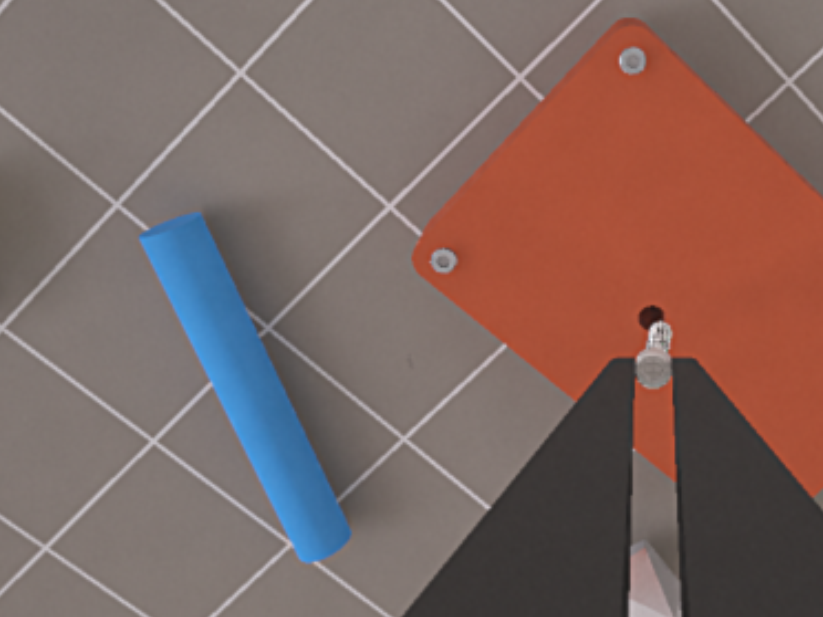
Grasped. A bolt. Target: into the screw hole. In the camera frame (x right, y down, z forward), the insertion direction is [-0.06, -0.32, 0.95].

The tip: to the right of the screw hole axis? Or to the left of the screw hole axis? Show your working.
Tip at (660, 331), screw hole at (651, 318)
Gap along the axis ≈ 8.9 mm
Pushed straight in, it lands at (657, 312)
Its miss has a component of 6.6 px to the right
Scale that way ≈ 5.23 px/mm
Offset = 6.6 / 5.23 = 1.3 mm
Final answer: Right

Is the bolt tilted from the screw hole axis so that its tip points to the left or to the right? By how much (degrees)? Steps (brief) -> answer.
Tip at (660, 331)
20 mm back along its center line: (653, 370)
If it were straight, that would be at (668, 382)
The difference has a component of 13.8 px to the left
At about 6.15 px/mm, that's 13.8 / 6.15 = 2.2 mm
Its tail end leans asin(2.2 / 20) = 6° that way, so its tip points to the right
Final answer: Right, 6 degrees

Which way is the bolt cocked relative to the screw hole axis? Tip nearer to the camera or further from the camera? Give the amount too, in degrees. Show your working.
Tip at (660, 331)
20 mm back along its center line: (653, 370)
If it were straight, that would be at (668, 382)
The difference has a component of 13.5 px nearer to the camera
At about 5.53 px/mm, that's 13.5 / 5.53 = 2.4 mm
Its tail end leans asin(2.4 / 20) = 7° that way, so its tip points further from the camera
Final answer: Further, 7 degrees
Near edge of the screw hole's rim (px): (649, 305)
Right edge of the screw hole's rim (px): (665, 316)
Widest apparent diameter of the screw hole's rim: 28 px
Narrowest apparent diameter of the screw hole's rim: 25 px
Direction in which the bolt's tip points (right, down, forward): [0.06, -0.21, 0.97]
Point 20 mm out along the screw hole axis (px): (658, 364)
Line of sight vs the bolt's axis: 18 degrees
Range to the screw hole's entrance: 18.8 cm
